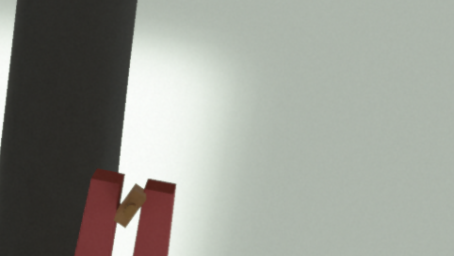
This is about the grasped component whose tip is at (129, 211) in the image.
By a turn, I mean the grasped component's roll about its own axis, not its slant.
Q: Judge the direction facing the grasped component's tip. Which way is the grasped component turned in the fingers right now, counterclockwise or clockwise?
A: Clockwise
